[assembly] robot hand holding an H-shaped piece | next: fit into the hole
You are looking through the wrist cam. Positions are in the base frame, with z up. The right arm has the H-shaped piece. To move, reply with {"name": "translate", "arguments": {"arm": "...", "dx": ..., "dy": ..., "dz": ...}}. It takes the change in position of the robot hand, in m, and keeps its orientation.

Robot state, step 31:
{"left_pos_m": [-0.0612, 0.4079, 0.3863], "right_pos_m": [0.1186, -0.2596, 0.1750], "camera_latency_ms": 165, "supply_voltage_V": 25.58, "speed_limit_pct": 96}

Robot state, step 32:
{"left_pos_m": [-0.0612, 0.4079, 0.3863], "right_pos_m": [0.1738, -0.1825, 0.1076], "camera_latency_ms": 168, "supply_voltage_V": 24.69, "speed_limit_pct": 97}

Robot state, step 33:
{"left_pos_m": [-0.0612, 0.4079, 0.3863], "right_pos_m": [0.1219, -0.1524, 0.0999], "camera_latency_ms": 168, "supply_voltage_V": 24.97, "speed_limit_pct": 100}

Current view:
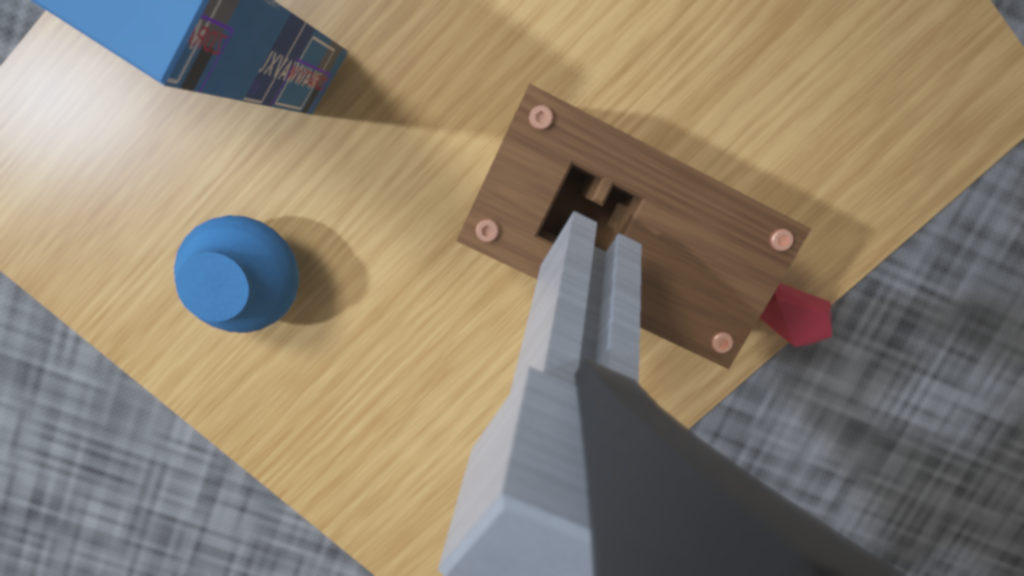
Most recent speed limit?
100%
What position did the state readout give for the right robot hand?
[0.1219, -0.1524, 0.0999]
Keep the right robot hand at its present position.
{"name": "translate", "arguments": {"arm": "right", "dx": 0.0000, "dy": 0.0000, "dz": 0.0000}}
